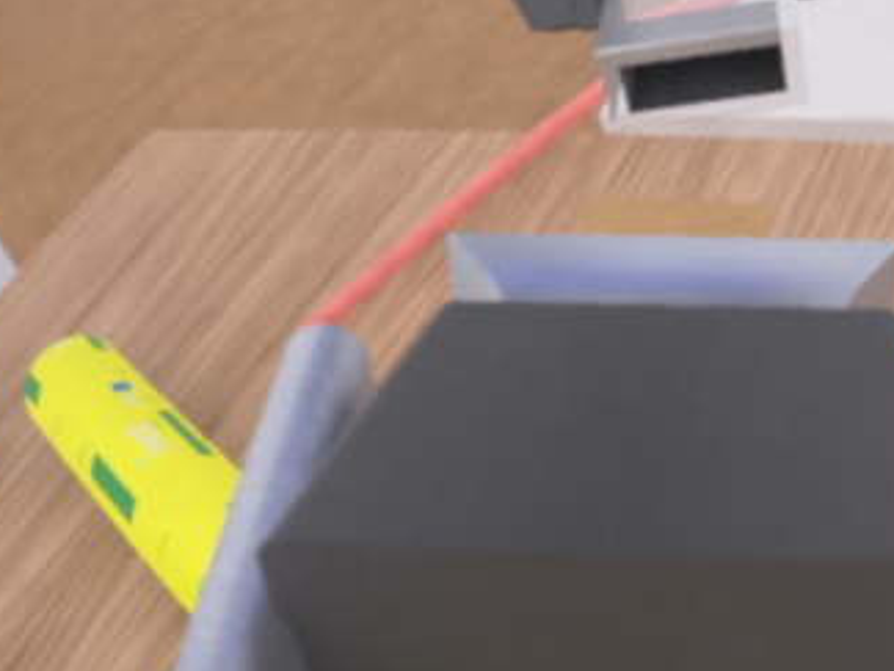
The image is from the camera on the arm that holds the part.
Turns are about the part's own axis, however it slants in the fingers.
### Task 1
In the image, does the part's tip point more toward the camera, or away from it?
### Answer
Away
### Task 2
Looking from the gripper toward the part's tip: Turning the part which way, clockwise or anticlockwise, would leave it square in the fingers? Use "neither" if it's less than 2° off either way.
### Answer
neither
